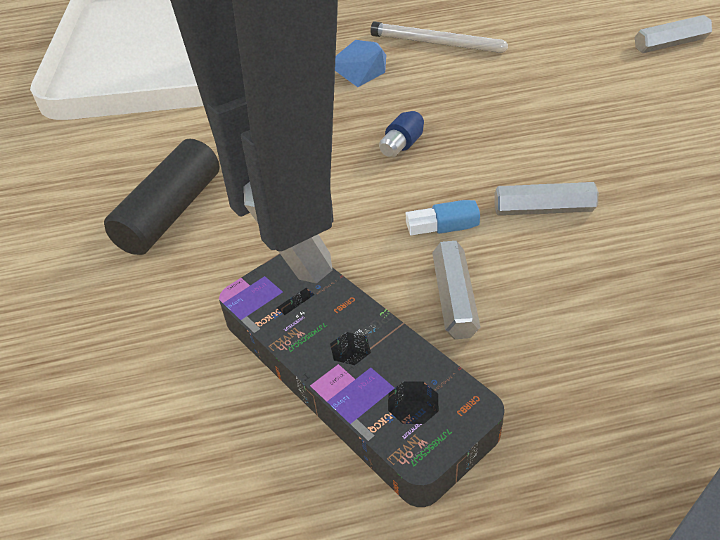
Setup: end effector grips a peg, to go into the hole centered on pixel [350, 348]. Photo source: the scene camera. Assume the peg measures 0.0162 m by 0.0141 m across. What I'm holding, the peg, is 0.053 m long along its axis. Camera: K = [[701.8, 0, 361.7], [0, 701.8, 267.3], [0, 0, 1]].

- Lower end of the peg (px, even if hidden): (315, 267)
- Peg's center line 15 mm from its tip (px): (302, 247)
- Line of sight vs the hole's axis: 38.1°
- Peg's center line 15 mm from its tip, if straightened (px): (311, 240)
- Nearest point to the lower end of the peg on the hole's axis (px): (342, 281)
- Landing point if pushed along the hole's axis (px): (326, 334)
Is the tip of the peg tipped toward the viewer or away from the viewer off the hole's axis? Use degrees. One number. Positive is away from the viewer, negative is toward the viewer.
10.3
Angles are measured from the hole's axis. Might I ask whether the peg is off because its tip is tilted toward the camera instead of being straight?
No
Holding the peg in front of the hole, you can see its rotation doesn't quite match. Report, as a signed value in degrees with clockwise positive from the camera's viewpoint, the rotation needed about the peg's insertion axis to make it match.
-6.7 degrees
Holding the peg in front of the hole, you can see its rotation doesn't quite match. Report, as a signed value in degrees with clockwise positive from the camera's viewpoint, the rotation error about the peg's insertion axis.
+6.7 degrees
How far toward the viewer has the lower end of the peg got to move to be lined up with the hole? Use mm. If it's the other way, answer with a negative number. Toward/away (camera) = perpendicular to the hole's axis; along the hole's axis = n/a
9.4
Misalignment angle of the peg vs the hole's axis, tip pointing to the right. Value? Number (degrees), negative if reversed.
14.8
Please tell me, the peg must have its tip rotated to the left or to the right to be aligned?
To the left.
